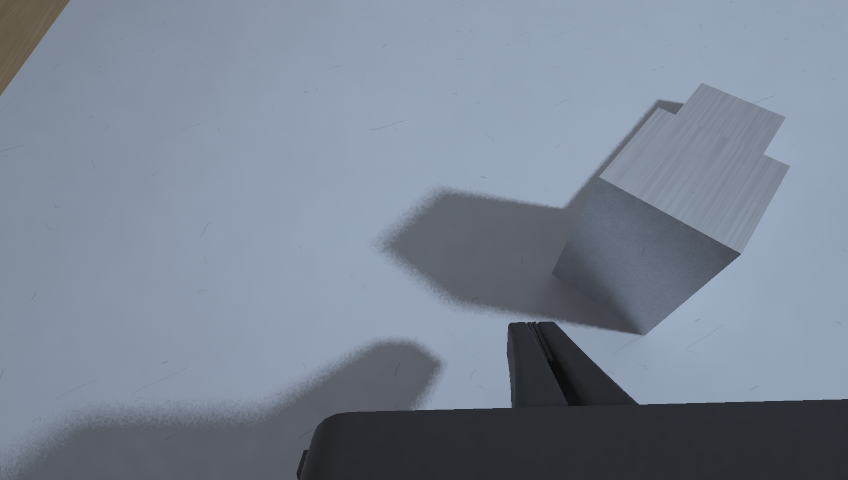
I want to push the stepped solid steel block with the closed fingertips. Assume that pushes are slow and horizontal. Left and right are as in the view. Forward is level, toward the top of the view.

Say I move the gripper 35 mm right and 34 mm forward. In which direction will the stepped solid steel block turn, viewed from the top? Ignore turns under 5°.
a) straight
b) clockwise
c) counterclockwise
a

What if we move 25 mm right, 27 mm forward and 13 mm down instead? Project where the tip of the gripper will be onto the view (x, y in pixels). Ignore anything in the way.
(584, 276)

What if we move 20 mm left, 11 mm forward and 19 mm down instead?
(457, 325)

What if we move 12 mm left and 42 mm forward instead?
(479, 222)
